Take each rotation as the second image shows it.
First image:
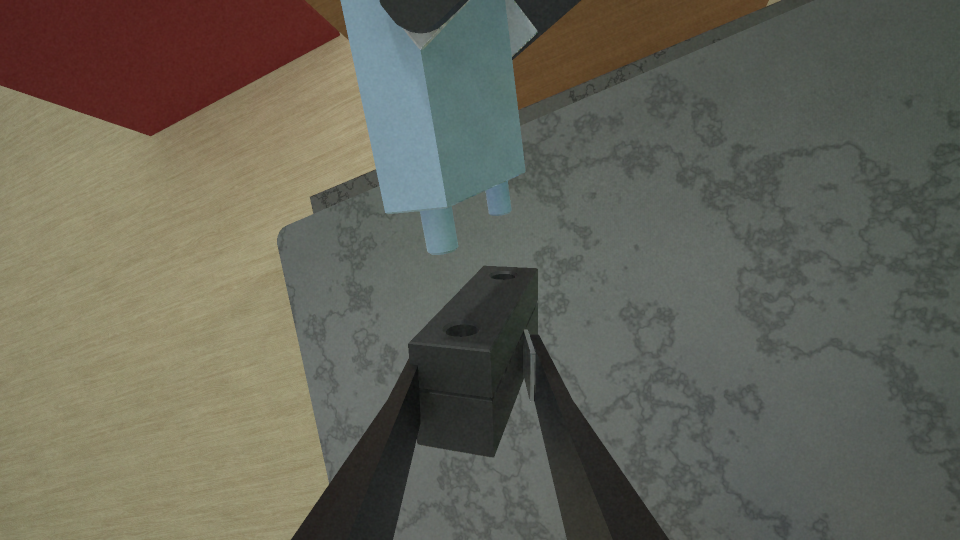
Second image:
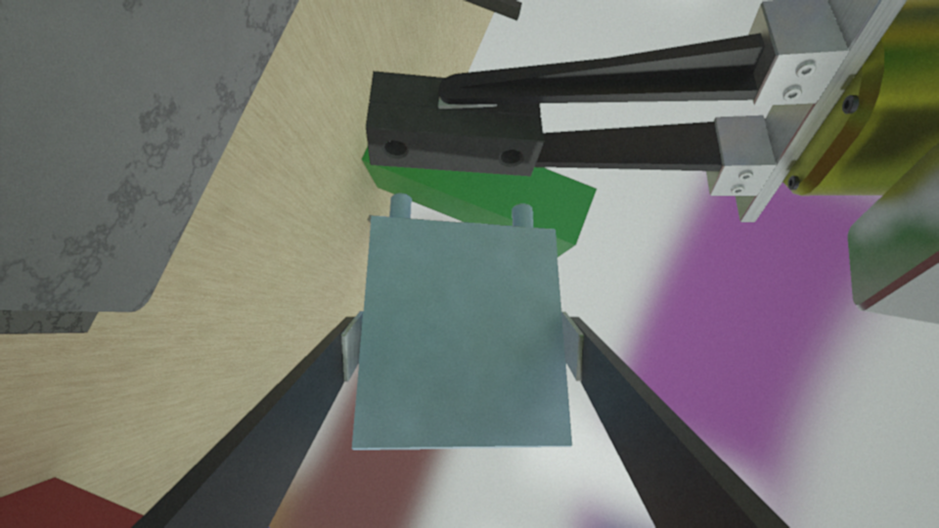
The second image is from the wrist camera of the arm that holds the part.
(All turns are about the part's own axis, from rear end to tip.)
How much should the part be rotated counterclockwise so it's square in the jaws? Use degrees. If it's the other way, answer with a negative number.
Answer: 10

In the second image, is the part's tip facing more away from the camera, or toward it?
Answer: Away
